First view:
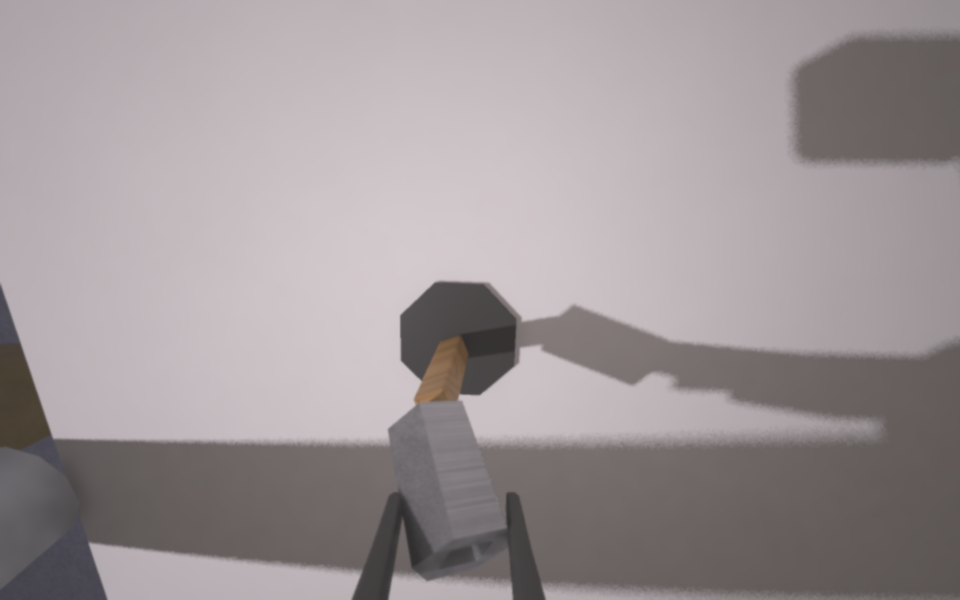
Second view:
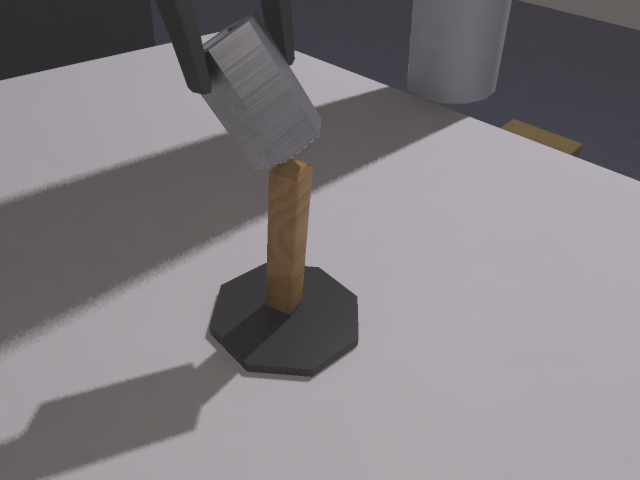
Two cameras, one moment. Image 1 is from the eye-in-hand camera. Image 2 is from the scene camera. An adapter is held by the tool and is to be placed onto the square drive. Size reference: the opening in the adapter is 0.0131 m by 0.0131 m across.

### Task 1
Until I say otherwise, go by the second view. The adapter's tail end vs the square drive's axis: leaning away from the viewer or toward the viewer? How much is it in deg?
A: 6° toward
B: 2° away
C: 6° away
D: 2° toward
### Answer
C
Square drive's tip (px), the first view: (433, 410)
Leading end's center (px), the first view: (430, 425)
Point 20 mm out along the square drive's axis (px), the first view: (423, 439)
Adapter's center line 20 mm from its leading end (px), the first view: (444, 477)
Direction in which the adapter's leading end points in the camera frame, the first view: [-0.30, -0.63, 0.72]
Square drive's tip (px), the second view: (291, 165)
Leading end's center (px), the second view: (288, 144)
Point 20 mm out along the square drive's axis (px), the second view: (293, 115)
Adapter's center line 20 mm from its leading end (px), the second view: (258, 98)
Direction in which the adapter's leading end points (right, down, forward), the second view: [0.51, 0.73, 0.46]
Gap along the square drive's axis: 8.2 mm
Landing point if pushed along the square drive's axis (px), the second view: (287, 164)
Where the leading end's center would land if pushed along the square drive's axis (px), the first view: (434, 413)

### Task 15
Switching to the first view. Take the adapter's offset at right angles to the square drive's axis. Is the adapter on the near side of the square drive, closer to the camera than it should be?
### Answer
No

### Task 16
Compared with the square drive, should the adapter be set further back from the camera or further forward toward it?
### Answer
Further forward

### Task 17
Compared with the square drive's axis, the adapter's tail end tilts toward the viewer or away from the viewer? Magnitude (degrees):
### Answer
21° away

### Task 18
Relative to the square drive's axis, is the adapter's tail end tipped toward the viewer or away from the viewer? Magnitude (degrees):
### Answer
21° away
